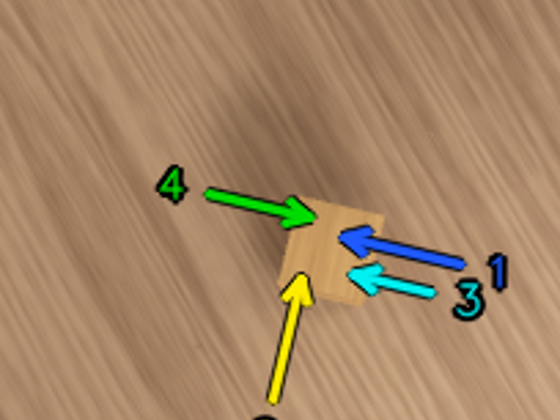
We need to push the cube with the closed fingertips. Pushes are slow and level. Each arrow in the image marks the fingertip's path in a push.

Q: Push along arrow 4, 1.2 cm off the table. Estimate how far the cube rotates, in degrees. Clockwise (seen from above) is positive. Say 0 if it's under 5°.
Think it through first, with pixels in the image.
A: The push goes from [209, 193] to [309, 217].
In the image, it goes mostly right.
The center of mass is at [330, 253].
The push's line passes above the center of mass.
Pushing right, above the center of mass, turns it clockwise.
Answer: 31
